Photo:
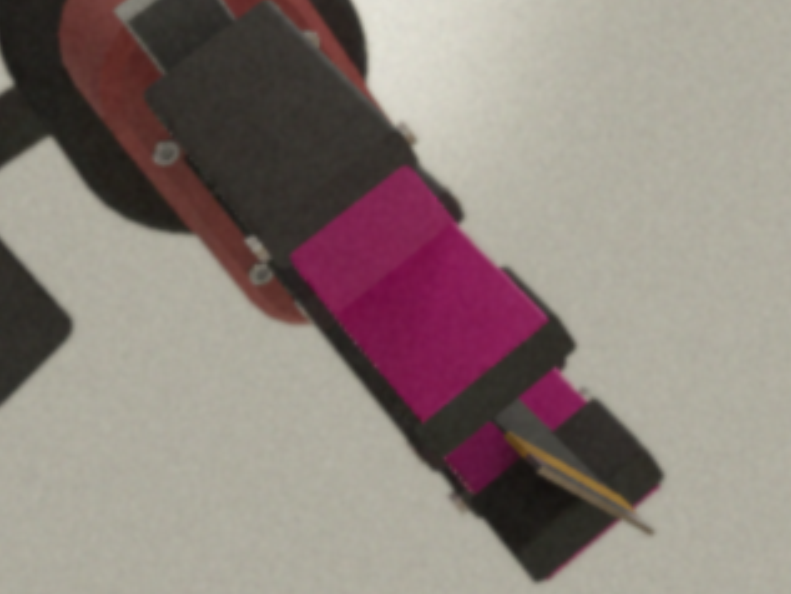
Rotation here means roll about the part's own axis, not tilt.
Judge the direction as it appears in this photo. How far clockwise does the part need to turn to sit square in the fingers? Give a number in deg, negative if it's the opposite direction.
17

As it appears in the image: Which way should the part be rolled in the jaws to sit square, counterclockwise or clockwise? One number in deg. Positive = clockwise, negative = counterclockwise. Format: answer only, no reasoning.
17

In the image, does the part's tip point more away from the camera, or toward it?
Toward

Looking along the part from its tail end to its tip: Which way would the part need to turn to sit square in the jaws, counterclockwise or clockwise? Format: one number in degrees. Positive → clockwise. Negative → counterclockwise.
-17
